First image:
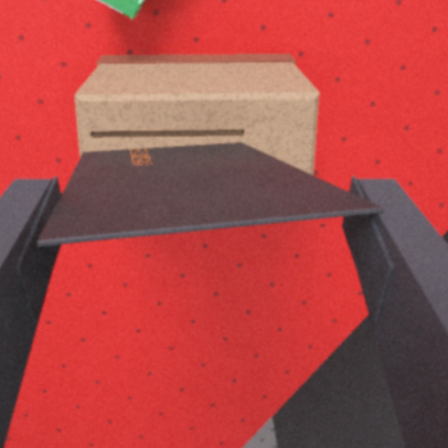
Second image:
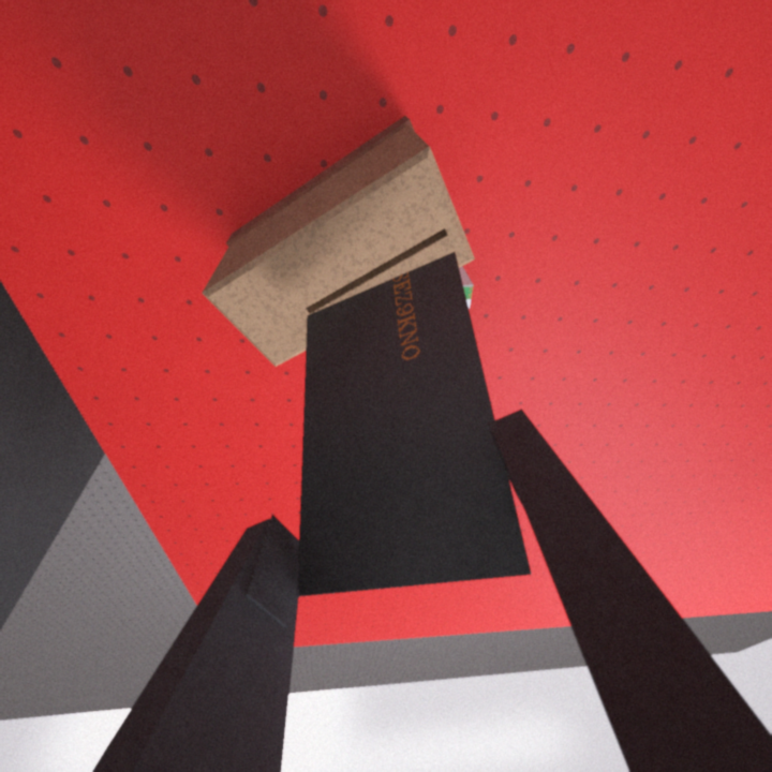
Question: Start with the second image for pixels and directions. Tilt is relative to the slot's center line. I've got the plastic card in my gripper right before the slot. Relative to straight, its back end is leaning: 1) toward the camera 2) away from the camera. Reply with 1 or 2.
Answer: 2

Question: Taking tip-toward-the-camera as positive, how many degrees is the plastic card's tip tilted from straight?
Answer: 19 degrees

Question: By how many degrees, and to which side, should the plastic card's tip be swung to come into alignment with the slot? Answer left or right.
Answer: 3 degrees, left

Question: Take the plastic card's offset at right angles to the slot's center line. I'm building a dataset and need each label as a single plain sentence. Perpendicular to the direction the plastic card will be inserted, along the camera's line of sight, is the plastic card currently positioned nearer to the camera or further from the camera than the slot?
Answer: It is positioned nearer to the camera.

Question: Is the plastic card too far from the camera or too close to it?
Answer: Too close to the camera, by 0.6 mm.

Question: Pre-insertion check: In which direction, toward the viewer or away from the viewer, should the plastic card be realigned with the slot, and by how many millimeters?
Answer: Away from the viewer, 0.6 mm
